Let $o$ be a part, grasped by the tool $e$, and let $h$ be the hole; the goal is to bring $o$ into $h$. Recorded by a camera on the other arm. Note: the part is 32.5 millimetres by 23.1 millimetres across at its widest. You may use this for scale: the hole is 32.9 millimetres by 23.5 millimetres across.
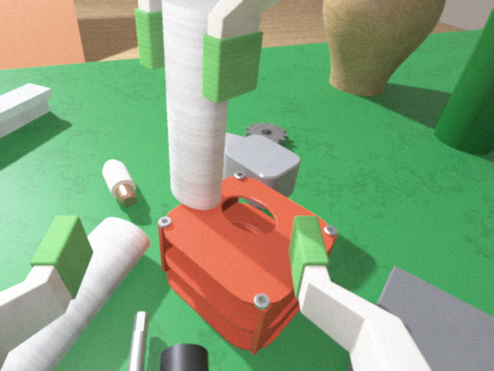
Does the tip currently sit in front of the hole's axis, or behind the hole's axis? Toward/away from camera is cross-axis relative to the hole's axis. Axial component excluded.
behind

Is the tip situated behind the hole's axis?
yes

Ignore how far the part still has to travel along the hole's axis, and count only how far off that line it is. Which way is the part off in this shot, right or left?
It's off to the left.

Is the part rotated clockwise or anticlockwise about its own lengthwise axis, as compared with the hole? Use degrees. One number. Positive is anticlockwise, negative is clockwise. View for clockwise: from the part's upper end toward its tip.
-2

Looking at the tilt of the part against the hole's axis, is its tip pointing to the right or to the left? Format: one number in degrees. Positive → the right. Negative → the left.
0
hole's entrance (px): (248, 213)
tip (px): (195, 191)
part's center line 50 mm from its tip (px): (196, 109)
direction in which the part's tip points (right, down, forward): [-0.08, 0.78, 0.62]
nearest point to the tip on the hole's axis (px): (249, 210)
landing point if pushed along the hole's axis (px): (195, 194)
